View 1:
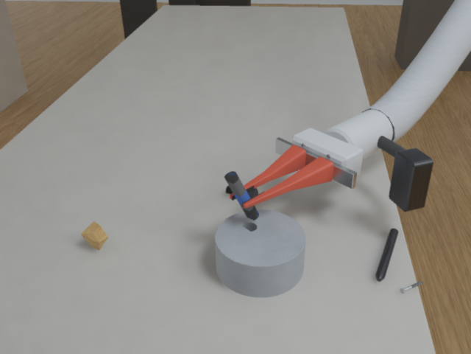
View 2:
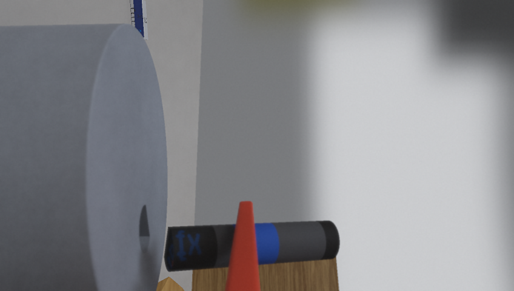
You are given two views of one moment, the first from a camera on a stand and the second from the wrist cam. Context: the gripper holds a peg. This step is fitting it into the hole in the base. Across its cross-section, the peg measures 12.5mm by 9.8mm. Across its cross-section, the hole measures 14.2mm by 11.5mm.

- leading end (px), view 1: [253, 216]
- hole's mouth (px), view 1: [249, 227]
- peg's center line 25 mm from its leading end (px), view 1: [242, 198]
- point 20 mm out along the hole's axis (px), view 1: [249, 209]
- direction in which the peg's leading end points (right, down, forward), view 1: [0.41, 0.73, 0.55]
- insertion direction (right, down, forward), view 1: [0.02, 0.85, 0.52]
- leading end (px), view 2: [168, 249]
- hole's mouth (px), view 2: [144, 228]
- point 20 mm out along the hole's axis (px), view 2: [212, 227]
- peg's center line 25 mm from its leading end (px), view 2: [249, 244]
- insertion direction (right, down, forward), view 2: [-1.00, 0.02, 0.00]
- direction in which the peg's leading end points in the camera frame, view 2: [-0.92, -0.03, -0.40]
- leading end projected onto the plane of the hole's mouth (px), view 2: [141, 249]
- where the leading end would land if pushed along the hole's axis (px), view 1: [253, 222]

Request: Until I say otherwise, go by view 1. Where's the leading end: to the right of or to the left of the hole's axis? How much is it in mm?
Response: 3.0 mm right

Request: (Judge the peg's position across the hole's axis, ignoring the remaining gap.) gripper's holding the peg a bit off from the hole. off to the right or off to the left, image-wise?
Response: to the right

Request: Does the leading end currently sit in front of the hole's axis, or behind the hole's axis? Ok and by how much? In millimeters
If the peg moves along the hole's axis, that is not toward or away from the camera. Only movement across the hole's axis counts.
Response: 6.4 mm behind

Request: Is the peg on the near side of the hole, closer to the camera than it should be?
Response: No

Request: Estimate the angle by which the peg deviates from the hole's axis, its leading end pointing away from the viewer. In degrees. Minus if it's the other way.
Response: 5.9

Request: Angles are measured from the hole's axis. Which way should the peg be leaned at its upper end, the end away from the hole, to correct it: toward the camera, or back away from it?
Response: Back away from it

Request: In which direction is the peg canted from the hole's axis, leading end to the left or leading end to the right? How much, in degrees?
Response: 23.0° right

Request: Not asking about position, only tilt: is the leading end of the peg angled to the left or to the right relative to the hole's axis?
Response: right

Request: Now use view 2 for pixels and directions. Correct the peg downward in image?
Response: No

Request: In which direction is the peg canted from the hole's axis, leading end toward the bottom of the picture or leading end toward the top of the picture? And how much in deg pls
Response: 1.7° down

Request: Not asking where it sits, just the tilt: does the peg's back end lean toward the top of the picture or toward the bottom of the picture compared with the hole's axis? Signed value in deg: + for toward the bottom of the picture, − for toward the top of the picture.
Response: -1.7
